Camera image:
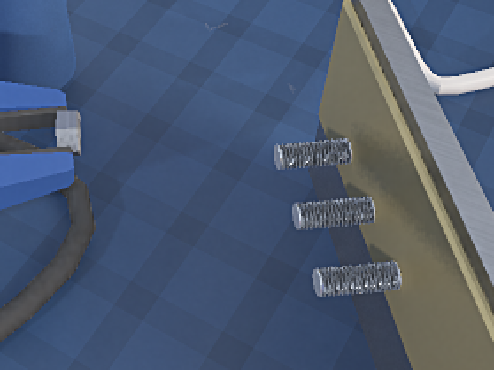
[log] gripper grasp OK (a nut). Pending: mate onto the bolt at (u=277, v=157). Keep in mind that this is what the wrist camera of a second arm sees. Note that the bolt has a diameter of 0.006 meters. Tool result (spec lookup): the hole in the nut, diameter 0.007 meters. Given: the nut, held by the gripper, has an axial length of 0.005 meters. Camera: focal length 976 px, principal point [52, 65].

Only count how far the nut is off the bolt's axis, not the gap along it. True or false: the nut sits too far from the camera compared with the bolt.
True

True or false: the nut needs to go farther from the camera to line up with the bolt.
False

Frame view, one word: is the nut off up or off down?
up

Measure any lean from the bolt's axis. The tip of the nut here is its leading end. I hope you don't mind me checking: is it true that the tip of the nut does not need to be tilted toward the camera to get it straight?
Yes

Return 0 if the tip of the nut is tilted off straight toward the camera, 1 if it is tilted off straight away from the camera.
0
